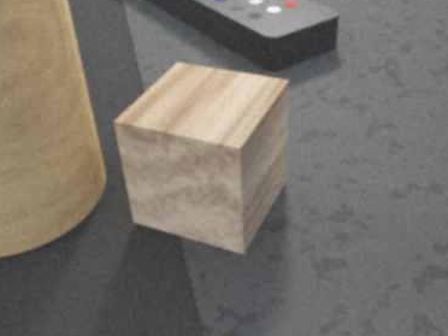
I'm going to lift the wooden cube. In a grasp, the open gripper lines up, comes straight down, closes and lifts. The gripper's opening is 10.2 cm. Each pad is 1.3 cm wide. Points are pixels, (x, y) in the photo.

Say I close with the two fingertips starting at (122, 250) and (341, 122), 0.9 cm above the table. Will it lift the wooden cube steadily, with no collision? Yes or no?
Yes
